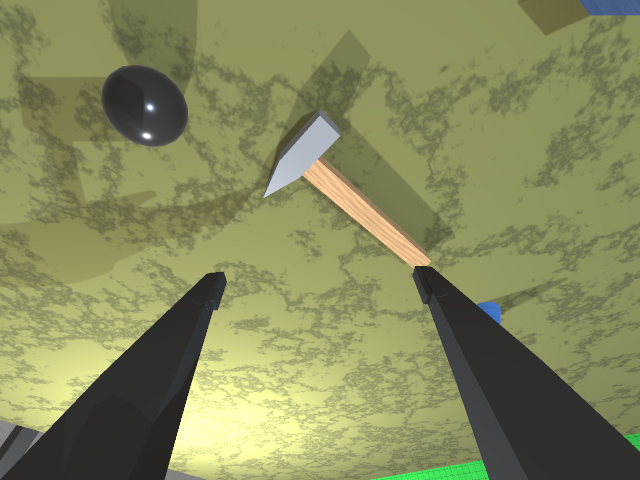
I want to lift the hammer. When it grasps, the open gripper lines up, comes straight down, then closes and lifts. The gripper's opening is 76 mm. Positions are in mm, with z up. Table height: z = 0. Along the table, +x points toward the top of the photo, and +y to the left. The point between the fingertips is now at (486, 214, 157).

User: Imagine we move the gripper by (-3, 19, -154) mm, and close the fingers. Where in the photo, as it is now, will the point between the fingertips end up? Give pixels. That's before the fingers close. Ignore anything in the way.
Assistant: (292, 145)

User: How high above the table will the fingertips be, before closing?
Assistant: 4 mm

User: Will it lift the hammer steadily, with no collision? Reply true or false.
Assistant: true

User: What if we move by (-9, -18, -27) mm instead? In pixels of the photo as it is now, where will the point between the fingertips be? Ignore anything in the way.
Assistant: (353, 246)

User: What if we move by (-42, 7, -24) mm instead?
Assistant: (305, 296)
